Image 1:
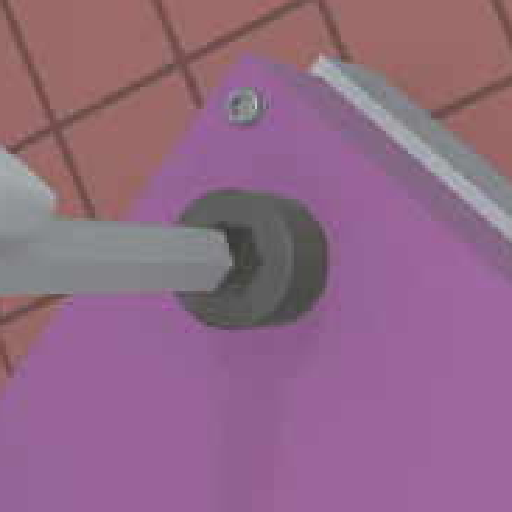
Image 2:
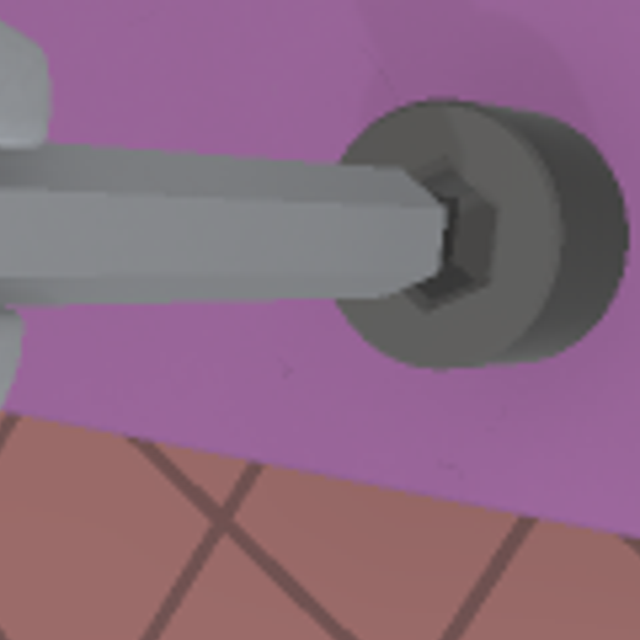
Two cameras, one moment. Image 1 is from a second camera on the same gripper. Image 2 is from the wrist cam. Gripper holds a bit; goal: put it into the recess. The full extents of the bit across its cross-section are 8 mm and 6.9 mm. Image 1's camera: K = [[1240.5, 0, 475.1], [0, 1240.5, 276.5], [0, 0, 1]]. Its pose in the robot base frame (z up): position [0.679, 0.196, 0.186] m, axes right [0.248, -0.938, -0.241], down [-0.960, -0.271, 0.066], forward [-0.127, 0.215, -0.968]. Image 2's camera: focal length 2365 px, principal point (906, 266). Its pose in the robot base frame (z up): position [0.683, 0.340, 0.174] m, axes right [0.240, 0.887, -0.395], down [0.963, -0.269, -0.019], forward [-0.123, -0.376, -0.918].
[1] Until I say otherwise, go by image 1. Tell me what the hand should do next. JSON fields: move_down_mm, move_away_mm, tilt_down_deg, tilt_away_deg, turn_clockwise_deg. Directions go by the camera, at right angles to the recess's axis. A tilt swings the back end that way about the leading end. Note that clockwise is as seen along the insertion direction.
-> {"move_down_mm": 0.0, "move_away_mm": 0.0, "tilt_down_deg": 0, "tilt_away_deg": 1, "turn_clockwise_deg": 0}
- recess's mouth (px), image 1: (227, 259)
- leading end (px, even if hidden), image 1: (206, 258)
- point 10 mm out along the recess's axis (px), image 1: (182, 257)
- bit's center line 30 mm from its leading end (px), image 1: (43, 254)
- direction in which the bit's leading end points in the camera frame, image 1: [0.31, 0.00, 0.95]
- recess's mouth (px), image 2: (435, 234)
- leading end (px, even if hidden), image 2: (396, 233)
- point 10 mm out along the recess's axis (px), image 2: (353, 231)
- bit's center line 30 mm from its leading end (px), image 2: (88, 225)
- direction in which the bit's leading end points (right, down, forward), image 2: [0.31, 0.00, 0.95]
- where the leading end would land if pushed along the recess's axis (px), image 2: (435, 234)
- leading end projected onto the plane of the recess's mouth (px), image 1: (227, 258)
